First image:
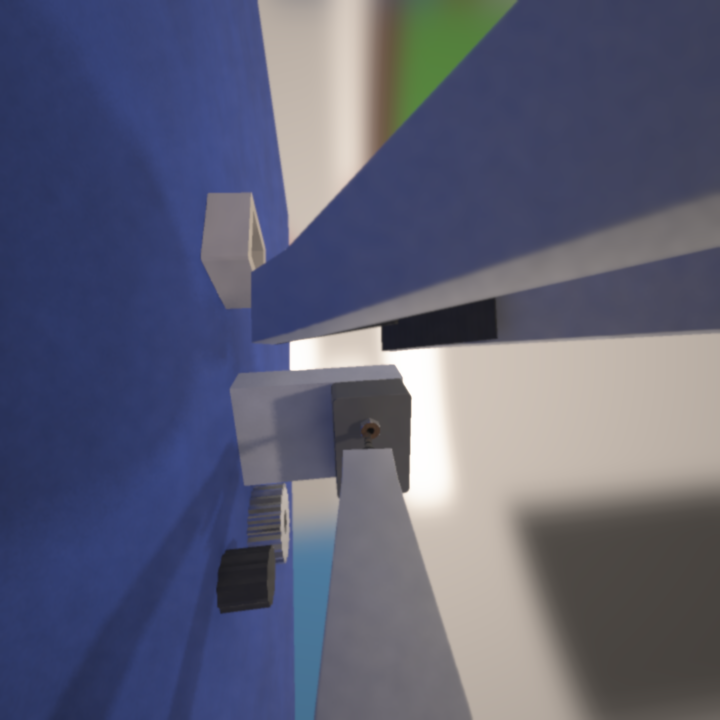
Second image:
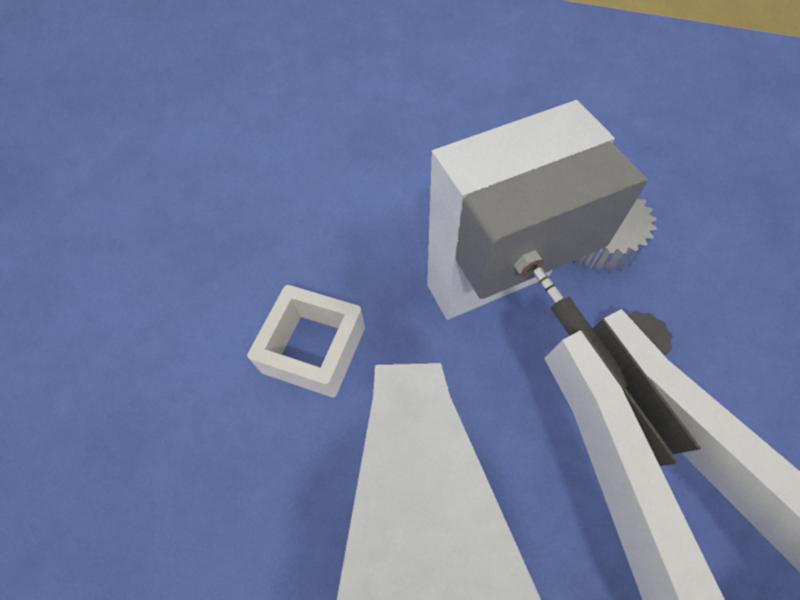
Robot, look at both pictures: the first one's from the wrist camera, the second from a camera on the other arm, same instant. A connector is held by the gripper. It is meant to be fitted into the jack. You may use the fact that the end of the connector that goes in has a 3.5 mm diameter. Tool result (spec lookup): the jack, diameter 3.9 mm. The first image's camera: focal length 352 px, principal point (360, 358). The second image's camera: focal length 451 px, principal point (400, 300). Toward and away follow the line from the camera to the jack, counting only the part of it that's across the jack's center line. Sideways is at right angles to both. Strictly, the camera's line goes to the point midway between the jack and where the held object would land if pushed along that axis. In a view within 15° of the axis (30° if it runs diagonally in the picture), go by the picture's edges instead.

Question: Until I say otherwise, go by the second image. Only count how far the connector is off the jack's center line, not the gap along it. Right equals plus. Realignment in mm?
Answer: -1 mm

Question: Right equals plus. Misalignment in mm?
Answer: 1 mm

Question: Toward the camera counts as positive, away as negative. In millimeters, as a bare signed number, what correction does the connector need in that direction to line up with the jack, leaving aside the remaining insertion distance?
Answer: 2

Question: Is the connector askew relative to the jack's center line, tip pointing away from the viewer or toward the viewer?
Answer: Toward

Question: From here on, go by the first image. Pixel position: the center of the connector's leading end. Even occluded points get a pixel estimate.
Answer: (367, 435)

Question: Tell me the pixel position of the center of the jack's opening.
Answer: (370, 430)

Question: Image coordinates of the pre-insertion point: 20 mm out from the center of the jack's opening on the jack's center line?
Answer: (377, 455)

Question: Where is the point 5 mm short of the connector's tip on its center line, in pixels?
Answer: (368, 441)

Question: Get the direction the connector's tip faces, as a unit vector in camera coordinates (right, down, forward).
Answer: [-0.01, -0.36, 0.93]

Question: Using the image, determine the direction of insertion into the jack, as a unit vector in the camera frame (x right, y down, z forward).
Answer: [-0.12, -0.31, 0.94]

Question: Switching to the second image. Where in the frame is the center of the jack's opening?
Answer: (532, 268)

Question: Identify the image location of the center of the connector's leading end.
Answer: (536, 268)

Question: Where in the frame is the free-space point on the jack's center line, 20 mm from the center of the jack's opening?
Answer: (566, 315)

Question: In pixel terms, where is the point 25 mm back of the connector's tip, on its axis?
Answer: (579, 330)

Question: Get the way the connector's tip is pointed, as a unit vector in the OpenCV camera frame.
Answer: [-0.45, -0.82, 0.35]

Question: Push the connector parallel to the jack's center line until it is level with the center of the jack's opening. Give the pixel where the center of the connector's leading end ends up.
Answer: (536, 268)

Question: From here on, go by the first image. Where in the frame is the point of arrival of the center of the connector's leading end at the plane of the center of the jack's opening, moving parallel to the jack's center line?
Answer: (367, 434)

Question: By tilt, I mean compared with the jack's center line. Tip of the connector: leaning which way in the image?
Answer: Right

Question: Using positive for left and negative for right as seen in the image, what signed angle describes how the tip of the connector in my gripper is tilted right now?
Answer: -6.6°

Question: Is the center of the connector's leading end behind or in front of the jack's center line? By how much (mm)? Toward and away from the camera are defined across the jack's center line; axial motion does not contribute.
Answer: Behind, 2 mm

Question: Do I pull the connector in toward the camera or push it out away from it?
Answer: Pull it in toward the camera, 2 mm.
